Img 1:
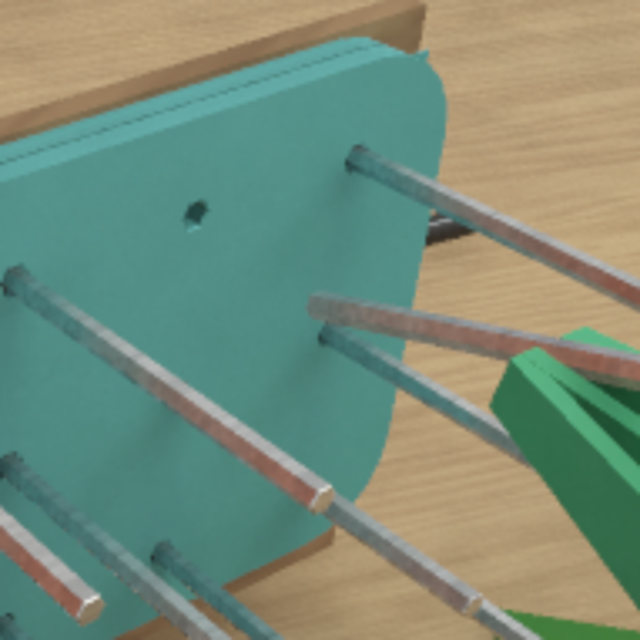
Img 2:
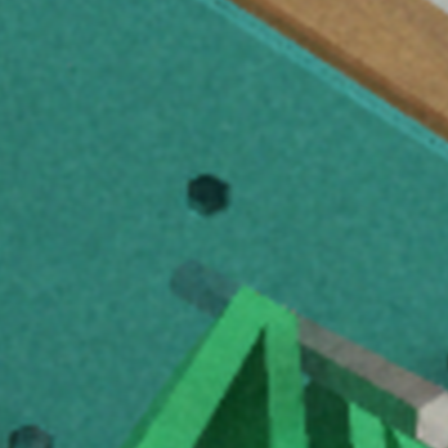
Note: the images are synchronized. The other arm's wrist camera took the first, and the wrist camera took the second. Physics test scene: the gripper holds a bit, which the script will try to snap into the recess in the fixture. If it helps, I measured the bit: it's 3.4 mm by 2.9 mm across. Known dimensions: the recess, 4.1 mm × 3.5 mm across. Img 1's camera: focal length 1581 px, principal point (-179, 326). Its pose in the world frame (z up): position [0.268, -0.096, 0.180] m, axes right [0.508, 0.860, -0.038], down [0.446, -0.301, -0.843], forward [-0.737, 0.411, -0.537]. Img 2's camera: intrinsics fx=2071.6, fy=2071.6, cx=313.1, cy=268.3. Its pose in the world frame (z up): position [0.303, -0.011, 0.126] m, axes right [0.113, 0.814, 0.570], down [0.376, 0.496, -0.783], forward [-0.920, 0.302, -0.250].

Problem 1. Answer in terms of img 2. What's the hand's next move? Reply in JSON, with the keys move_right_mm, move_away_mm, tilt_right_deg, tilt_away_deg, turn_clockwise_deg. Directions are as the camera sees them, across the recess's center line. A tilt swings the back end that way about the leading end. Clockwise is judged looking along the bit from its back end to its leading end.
{"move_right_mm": 2.4, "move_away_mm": 2.7, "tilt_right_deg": -12, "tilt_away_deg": 13, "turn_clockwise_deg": -1}
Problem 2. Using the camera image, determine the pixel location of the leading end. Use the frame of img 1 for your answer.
(314, 304)
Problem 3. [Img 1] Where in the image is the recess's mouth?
(195, 215)
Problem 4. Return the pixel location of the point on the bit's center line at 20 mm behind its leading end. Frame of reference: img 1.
(457, 334)
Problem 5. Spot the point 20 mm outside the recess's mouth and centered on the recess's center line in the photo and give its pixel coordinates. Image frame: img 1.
(311, 282)
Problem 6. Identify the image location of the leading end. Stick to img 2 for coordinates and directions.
(189, 280)
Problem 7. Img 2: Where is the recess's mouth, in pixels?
(206, 196)
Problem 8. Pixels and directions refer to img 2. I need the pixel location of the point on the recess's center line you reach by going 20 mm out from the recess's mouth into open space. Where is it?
(223, 286)
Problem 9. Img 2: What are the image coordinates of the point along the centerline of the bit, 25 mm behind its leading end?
(281, 332)
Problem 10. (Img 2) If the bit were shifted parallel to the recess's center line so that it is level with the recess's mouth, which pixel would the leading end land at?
(173, 172)
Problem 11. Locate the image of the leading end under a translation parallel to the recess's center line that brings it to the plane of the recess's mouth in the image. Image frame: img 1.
(174, 221)
